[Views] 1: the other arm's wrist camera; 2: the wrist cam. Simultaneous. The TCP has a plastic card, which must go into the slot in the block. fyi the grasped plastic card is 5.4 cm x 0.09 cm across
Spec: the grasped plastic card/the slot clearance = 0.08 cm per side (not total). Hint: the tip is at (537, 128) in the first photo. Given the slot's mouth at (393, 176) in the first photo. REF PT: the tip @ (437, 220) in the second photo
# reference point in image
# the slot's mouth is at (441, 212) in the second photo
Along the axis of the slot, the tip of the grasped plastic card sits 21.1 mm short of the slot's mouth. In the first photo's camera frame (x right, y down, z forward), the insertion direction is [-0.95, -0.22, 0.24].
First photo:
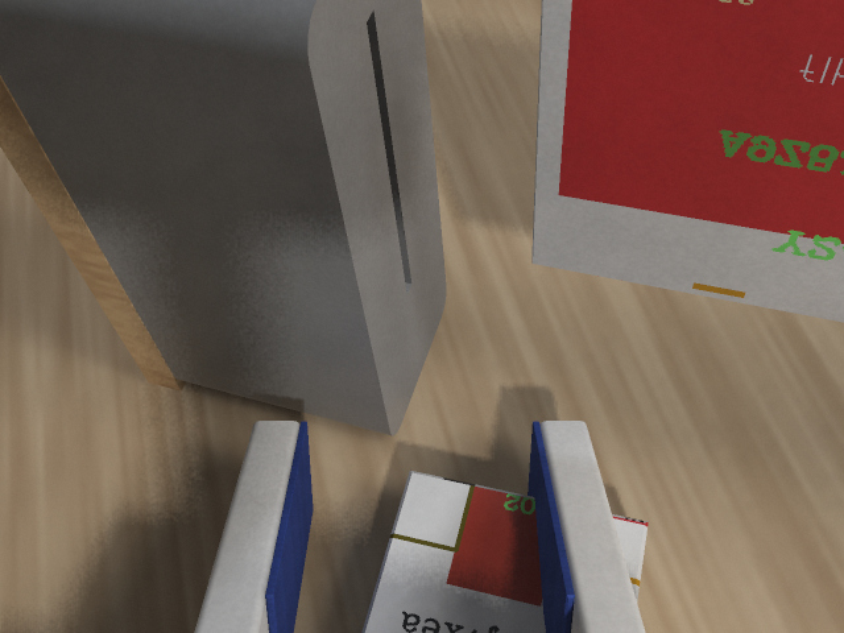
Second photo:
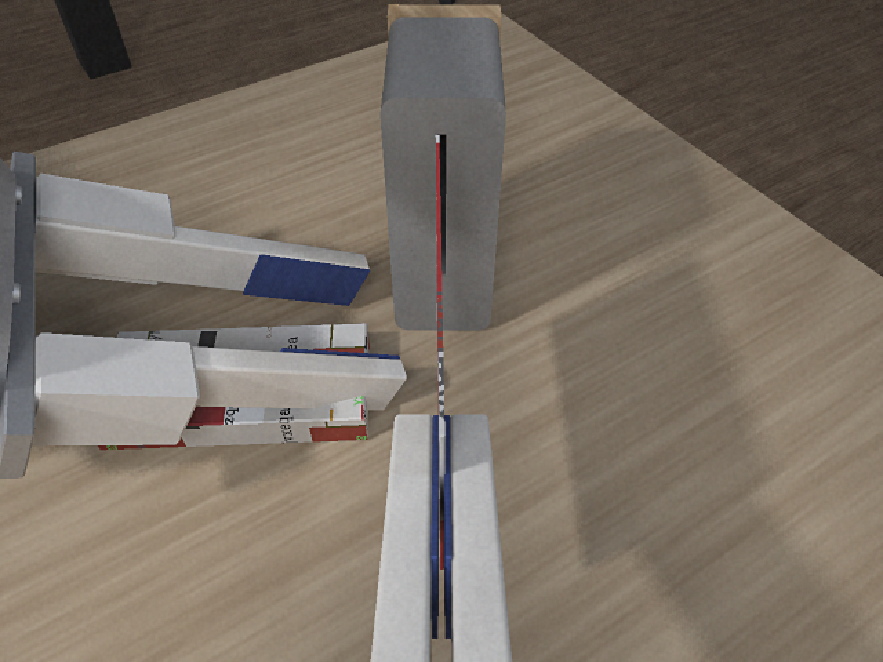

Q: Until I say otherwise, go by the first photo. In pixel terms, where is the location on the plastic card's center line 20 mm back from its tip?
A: (700, 153)

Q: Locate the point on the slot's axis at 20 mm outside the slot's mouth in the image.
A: (527, 202)

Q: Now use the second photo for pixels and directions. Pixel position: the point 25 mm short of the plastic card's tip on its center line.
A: (438, 286)

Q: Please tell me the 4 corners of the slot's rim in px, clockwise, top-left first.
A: (437, 134), (446, 134), (445, 277), (437, 277)

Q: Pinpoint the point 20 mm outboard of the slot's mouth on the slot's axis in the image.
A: (441, 258)

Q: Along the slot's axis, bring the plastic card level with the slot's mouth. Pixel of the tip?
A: (438, 171)

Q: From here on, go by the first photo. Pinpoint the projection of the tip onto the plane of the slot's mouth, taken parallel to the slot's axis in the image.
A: (379, 101)

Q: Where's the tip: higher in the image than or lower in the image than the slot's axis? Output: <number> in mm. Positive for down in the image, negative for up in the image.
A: -10

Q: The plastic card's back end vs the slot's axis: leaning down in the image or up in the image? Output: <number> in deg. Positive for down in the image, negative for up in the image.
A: -1

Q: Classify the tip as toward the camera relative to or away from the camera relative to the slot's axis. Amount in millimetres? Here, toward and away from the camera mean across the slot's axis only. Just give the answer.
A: 12 mm toward

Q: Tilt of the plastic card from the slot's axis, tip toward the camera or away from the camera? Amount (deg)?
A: 1 degree toward

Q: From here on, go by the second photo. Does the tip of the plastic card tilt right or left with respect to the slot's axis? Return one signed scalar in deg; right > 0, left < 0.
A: -1

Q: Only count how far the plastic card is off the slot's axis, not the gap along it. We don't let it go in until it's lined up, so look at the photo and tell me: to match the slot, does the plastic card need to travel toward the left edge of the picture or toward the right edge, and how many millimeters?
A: Toward the right edge, 1 mm

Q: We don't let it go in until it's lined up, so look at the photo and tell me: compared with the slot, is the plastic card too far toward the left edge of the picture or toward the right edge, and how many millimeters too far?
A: Toward the left edge, 1 mm
